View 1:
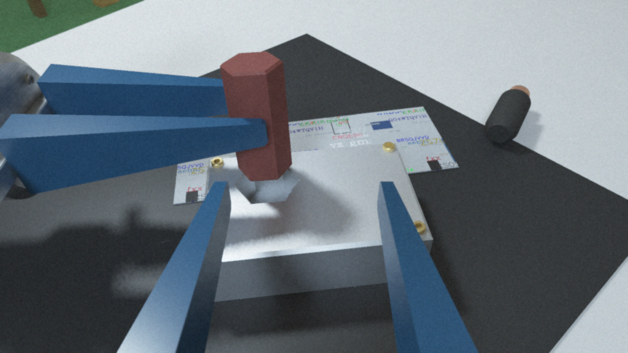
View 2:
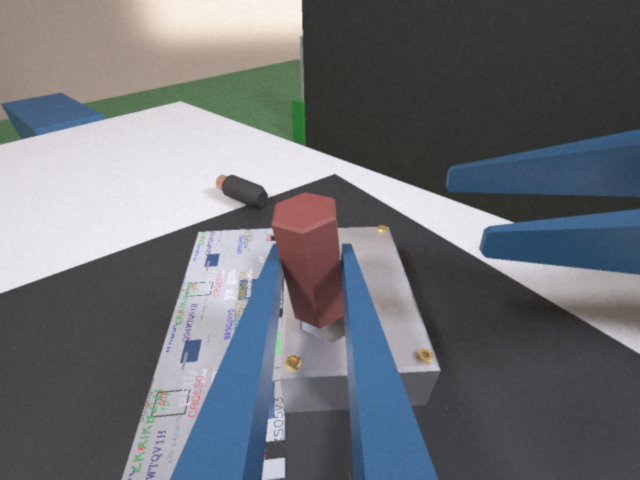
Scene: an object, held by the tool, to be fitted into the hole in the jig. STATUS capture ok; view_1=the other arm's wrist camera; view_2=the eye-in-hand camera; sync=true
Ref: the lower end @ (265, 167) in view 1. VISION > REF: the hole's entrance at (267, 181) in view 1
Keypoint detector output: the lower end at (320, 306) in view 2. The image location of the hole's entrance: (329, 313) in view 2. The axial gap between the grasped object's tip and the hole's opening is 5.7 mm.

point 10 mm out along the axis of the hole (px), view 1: (265, 167)
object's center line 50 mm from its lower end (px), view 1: (252, 74)
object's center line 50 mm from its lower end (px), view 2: (305, 221)
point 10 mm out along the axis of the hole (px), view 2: (329, 299)
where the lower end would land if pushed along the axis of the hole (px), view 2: (320, 314)
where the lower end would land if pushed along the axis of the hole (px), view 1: (266, 175)
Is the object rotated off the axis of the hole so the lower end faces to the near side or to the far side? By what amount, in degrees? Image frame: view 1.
near side, 6°
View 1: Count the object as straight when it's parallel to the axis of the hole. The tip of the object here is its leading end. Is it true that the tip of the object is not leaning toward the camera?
No
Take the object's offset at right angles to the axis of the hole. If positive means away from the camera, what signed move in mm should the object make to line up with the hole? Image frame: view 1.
-4 mm
